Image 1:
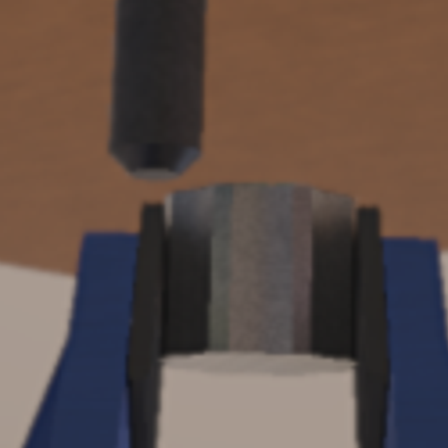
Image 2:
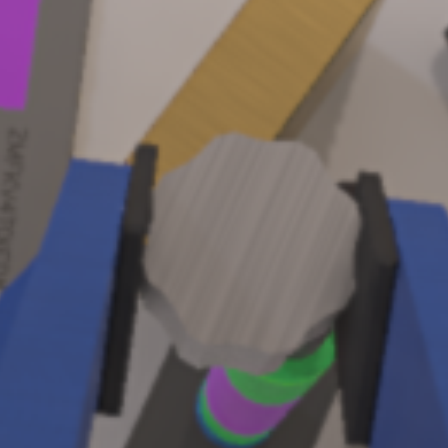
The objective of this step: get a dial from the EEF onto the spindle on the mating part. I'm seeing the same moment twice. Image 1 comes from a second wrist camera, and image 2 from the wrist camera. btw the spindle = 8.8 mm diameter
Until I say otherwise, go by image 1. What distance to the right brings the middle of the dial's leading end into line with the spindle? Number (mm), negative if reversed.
-9.6
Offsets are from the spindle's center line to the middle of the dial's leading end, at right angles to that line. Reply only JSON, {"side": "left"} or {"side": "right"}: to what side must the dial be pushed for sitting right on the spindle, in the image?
{"side": "left"}
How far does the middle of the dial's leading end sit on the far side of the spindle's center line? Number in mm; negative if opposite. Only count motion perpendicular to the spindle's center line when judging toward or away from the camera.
-6.3
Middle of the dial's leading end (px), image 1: (260, 201)
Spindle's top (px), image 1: (154, 175)
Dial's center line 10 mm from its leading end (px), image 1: (258, 319)
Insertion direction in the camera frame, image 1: [0.02, -0.91, 0.41]
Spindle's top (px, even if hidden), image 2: (354, 224)
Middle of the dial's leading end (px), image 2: (240, 272)
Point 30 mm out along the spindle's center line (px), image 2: (409, 139)
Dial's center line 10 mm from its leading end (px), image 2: (249, 249)
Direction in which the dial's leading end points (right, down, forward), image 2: [-0.10, 0.42, 0.90]
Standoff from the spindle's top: 3.4 mm
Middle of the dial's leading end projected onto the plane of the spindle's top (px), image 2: (237, 279)
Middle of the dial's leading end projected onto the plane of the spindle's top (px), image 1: (261, 163)
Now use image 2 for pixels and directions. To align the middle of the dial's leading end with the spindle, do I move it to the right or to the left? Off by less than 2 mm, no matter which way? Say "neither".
Right
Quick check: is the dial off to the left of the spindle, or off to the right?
It's off to the left.
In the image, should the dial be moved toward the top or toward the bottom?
Top
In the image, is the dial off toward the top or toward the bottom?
Bottom
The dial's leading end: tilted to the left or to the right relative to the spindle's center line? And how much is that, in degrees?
0.0°
